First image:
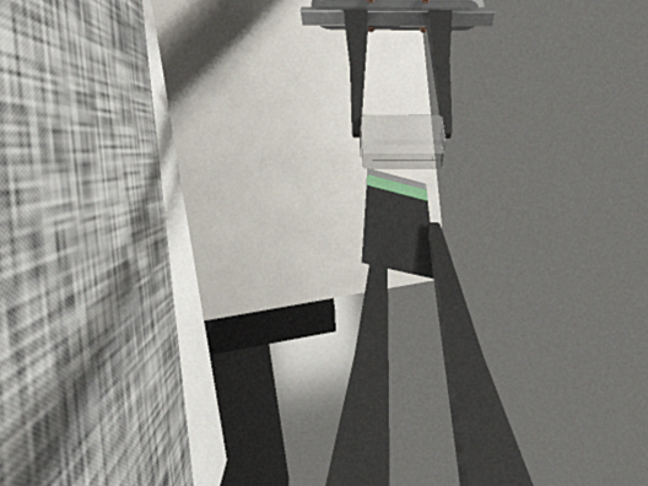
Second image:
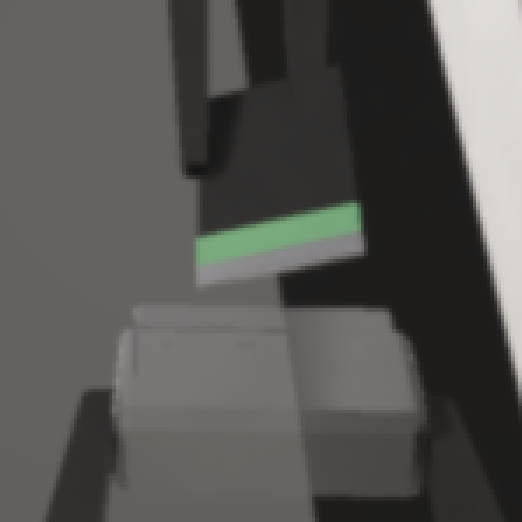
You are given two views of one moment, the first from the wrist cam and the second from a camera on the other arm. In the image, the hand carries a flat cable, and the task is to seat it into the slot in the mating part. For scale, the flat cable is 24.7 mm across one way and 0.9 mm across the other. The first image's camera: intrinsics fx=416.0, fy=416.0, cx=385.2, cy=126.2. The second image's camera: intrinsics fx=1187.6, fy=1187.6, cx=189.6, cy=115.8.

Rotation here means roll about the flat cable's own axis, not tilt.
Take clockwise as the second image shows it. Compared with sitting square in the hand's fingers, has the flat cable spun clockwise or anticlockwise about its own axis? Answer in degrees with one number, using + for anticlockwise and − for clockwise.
19

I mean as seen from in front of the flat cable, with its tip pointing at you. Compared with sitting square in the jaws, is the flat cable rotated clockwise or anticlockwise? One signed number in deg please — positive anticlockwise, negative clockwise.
19

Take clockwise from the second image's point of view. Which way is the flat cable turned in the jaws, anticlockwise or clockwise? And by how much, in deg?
19 deg anticlockwise

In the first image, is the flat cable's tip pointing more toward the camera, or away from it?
Away
